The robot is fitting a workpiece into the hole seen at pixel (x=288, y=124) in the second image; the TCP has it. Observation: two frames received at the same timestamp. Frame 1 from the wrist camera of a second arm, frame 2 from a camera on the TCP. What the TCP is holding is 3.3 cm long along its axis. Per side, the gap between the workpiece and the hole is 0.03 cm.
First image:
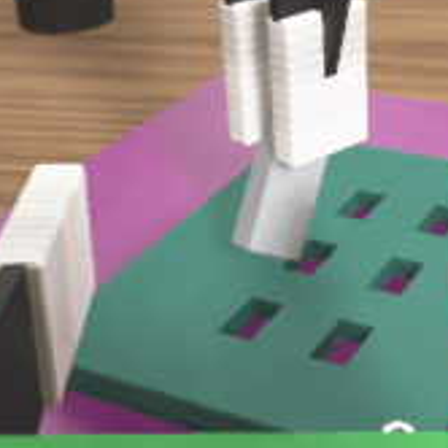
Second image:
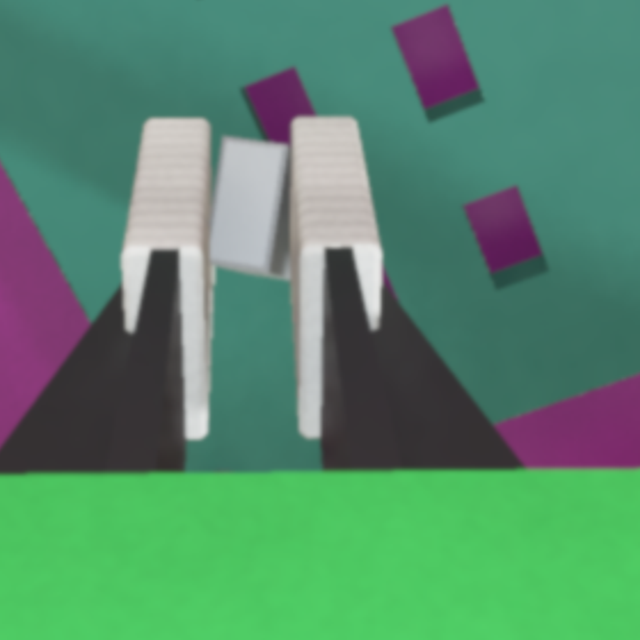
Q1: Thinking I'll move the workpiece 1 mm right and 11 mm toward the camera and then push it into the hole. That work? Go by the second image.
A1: Not yet. Swing the workpiece's back end 6 deg right and 31 deg away from the camera, pivoting on its tip. Twist it 30 deg counterclockwise, as seen from its back end. Then make that move, and guide it straight in.
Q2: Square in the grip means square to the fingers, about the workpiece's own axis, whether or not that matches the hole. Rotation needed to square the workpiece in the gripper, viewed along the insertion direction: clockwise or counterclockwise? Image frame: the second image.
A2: Counterclockwise
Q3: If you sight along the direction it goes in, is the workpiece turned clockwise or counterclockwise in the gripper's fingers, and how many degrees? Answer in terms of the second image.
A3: Clockwise, 10 degrees
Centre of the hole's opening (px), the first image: [310, 256]
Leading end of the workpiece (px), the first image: [264, 254]
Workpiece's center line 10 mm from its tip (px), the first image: [277, 206]
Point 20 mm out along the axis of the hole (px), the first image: [306, 170]
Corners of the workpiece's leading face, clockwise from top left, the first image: [234, 246], [279, 256], [294, 262], [248, 251]
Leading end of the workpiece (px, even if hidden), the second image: [283, 226]
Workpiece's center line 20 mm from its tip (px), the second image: [261, 213]
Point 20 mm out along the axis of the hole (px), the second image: [293, 196]
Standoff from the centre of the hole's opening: 5 mm
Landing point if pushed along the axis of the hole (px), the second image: [282, 208]
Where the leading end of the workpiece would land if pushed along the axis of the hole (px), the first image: [266, 275]
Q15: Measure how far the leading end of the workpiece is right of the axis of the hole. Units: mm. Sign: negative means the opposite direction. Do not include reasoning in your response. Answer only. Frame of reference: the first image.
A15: -9
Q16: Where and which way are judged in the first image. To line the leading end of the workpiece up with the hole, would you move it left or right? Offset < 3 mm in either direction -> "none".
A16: Right
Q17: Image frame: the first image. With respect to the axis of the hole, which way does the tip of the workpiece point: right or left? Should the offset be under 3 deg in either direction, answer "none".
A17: Left
